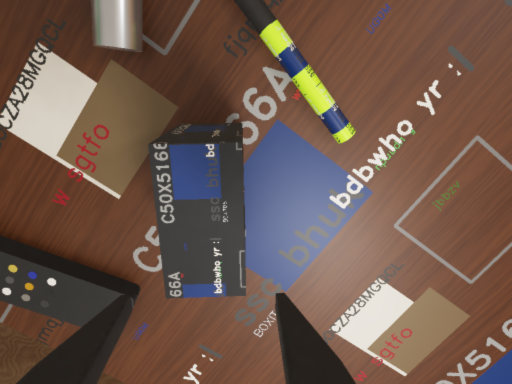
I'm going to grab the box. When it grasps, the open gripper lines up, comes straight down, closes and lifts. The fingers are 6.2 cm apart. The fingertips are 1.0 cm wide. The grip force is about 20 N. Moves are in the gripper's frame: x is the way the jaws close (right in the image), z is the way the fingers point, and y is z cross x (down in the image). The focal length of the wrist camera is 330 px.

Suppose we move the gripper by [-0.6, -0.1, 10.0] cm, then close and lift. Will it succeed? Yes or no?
Yes

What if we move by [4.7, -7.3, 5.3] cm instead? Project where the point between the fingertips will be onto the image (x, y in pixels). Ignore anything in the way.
[300, 119]

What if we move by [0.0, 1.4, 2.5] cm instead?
[210, 294]
